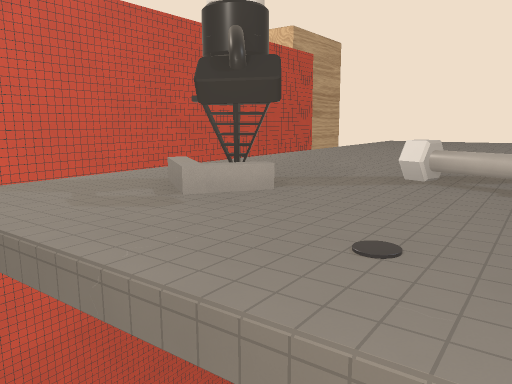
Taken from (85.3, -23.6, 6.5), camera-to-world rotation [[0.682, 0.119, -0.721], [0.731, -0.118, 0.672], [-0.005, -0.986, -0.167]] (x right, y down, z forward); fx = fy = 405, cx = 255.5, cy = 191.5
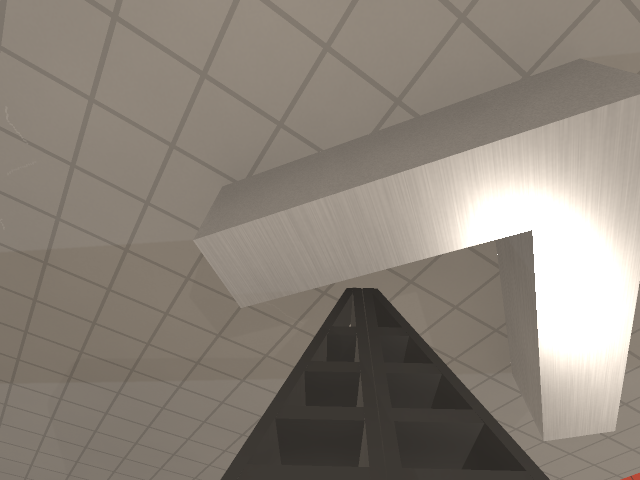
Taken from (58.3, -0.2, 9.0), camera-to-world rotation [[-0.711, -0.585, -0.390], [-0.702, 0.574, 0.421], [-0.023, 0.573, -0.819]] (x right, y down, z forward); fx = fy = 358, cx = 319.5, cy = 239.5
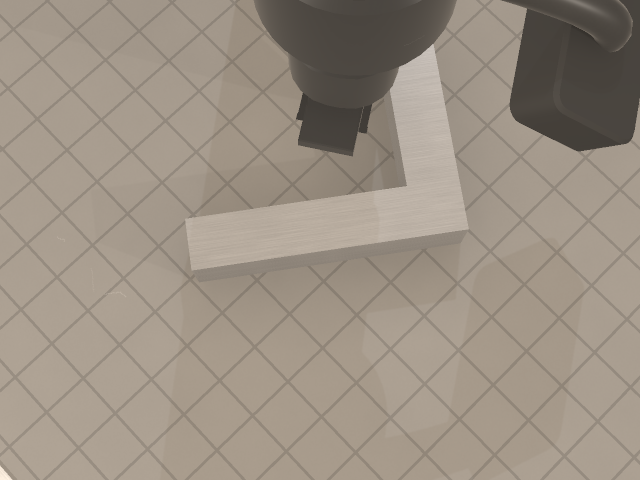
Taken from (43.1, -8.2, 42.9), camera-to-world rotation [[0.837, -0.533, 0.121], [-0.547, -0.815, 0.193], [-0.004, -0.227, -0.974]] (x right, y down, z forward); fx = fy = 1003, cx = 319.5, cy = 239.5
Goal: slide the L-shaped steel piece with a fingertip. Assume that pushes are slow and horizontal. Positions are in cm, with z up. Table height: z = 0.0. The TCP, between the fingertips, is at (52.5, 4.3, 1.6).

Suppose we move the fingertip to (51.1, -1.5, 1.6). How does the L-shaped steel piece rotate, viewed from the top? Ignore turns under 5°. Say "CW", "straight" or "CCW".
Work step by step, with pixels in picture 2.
The push goes from (360, 303) to (585, 208).
In picture 2, it goes mostly right.
The center of mass is at (489, 262). Projected to the push's height, it's at (493, 269).
The push's line passes above the center of mass.
Pushing right, above the center of mass, turns it clockwise.
Answer: CW
